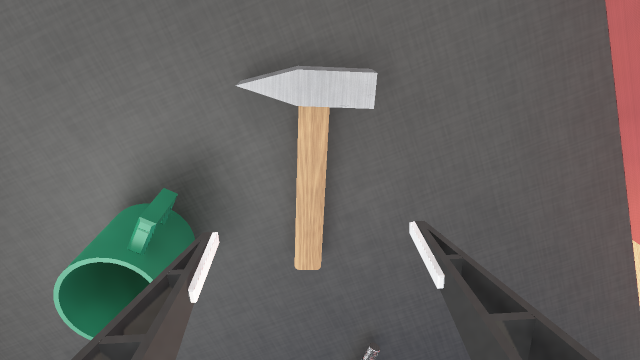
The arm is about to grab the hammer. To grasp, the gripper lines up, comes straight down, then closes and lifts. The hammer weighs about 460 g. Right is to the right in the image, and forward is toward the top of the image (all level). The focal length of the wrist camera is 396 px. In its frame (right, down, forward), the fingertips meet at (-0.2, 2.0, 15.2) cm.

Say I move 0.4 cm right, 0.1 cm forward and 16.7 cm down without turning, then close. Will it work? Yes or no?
Yes

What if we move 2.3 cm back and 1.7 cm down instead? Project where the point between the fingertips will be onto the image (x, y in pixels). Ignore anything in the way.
(313, 257)

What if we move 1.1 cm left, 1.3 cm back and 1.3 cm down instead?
(288, 244)

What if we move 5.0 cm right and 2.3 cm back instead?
(436, 279)

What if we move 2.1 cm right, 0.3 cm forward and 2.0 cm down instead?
(363, 201)

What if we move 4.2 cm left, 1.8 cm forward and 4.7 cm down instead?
(223, 149)

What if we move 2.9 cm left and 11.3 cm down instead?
(264, 146)

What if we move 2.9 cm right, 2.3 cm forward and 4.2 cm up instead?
(425, 230)

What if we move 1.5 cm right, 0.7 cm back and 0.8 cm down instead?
(351, 237)
